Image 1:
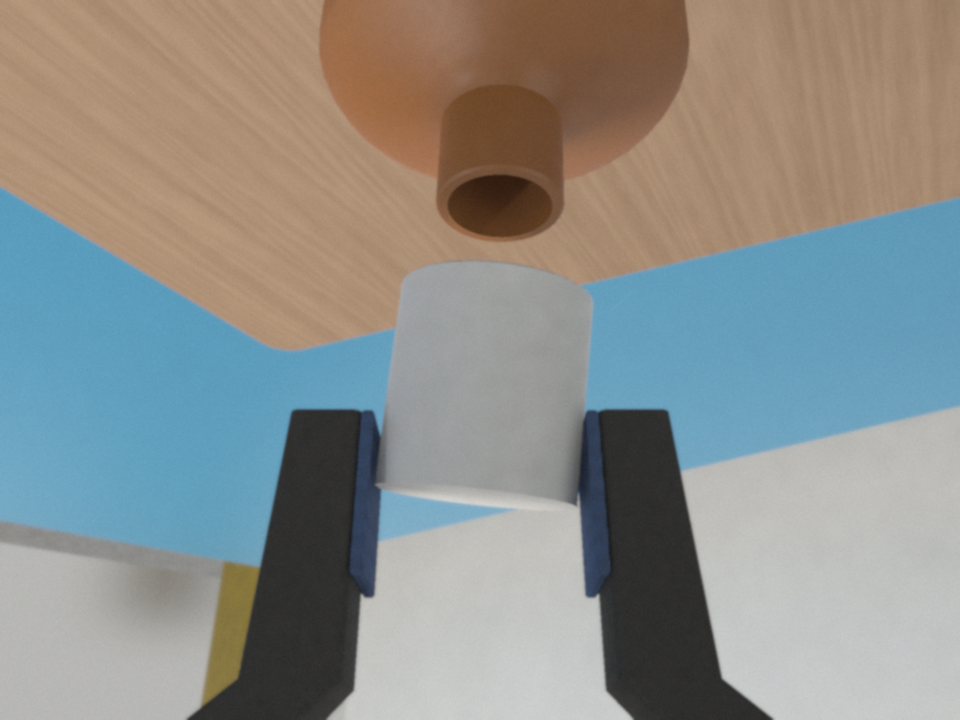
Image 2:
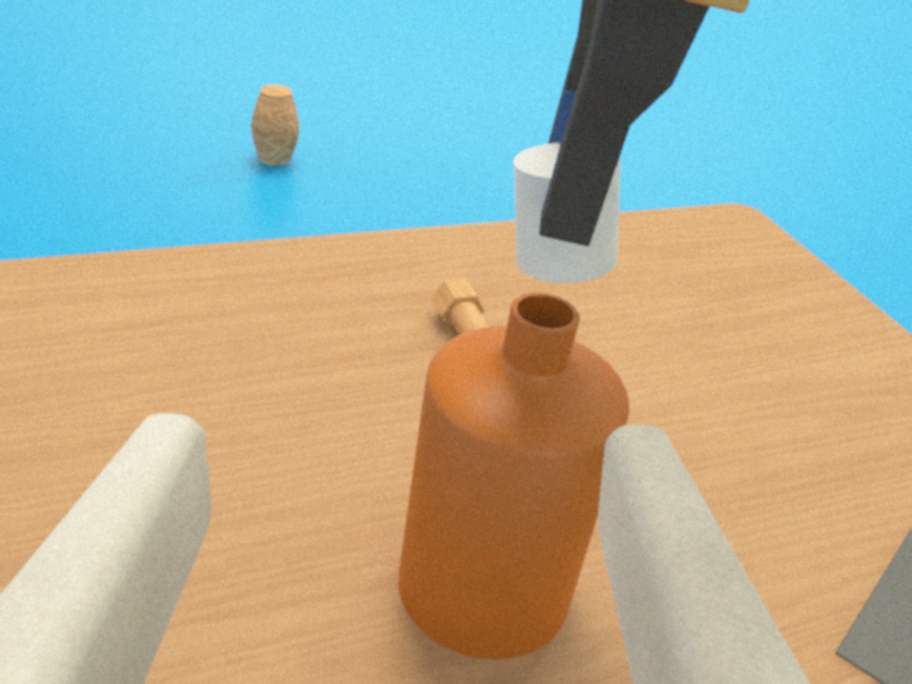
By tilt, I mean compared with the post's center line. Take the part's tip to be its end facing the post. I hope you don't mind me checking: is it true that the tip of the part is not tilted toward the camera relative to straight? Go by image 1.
No
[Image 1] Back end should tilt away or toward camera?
toward
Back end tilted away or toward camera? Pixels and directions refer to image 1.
away
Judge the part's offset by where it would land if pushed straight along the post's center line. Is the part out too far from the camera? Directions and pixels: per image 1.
No
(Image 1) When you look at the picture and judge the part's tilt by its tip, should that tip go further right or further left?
The tip should go further left.
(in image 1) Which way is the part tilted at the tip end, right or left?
Right
